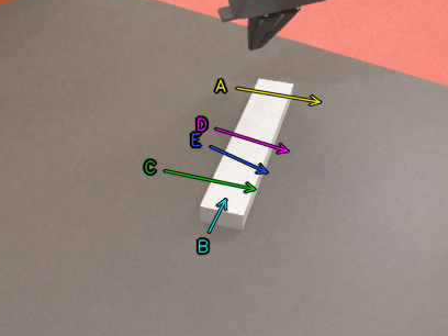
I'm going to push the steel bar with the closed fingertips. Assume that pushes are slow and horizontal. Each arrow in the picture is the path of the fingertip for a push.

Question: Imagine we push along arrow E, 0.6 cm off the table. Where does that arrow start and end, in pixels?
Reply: From [210, 146] to [266, 172]

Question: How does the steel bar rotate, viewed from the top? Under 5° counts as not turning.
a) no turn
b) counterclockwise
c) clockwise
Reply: b
